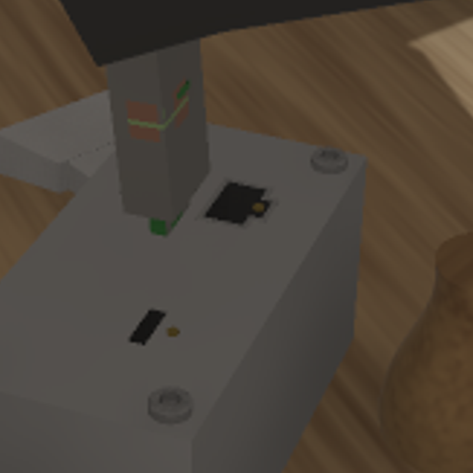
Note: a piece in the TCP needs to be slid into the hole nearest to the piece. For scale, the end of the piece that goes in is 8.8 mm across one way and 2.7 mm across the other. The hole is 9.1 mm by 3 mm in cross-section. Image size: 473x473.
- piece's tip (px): x=170, y=219
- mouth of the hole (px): x=147, y=326
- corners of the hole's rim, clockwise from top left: x=150, y=308, x=167, y=312, x=144, y=345, x=127, y=340
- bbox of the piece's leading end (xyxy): [151, 203, 189, 236]
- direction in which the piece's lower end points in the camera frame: [0.05, 0.78, 0.62]
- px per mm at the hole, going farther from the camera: 3.9
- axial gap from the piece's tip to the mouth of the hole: 17 mm
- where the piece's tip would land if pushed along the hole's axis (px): x=171, y=307
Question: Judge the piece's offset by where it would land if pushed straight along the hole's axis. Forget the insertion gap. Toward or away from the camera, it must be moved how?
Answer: Toward the camera
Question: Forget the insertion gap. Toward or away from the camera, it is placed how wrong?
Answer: Too far away from the camera
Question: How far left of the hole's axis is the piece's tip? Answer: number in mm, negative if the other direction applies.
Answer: -4
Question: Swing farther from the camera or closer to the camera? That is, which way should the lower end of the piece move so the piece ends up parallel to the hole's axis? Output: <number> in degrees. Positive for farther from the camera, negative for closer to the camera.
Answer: -2
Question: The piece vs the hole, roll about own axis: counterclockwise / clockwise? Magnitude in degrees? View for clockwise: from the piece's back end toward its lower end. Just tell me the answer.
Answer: clockwise, 1°
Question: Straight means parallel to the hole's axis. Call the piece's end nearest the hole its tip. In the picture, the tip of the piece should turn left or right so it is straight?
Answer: left
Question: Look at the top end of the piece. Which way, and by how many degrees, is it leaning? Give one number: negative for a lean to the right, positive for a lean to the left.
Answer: +4°
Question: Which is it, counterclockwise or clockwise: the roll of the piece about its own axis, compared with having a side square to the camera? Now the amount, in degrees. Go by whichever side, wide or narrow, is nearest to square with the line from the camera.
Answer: clockwise, 27°
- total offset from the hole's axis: 6 mm
